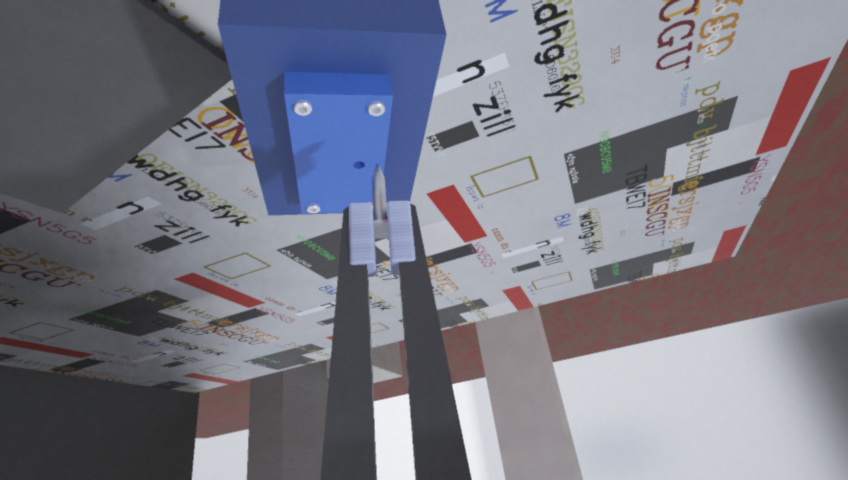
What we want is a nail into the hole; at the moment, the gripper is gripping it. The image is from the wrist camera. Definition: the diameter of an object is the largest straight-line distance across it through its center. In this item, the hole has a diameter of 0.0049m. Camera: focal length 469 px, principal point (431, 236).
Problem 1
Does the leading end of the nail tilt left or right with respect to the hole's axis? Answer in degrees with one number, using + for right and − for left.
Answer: 2
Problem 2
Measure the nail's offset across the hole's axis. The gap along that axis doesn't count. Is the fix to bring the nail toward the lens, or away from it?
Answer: Away from the lens, 31 mm.
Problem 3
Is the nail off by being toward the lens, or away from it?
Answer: Toward the lens, 31 mm.
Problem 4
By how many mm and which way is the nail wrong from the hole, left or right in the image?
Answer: 7 mm right
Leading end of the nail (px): (377, 163)
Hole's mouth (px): (359, 165)
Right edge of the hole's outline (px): (365, 164)
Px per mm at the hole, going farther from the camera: 1.5
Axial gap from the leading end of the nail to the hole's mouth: 24 mm
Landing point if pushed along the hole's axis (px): (371, 109)
